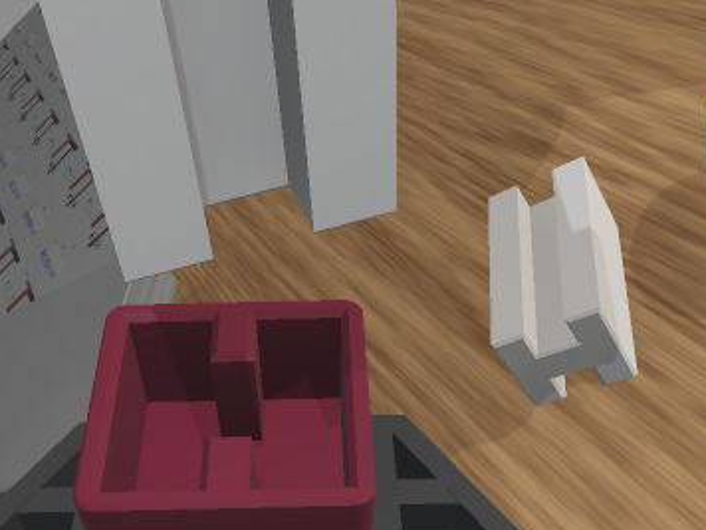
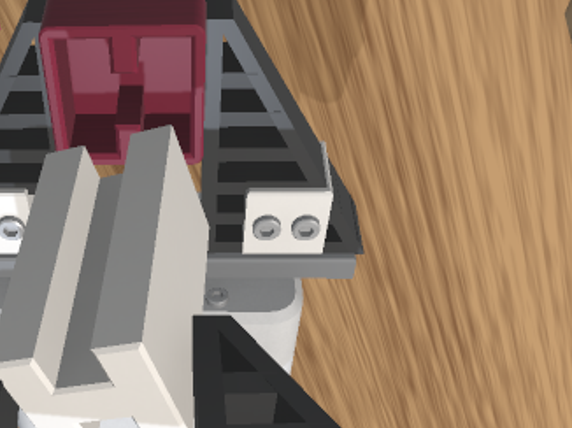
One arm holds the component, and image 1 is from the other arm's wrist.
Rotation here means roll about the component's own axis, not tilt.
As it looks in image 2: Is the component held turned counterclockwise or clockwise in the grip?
Counterclockwise
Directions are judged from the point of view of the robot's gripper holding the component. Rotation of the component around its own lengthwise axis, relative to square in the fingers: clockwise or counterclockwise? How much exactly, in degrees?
17 degrees counterclockwise
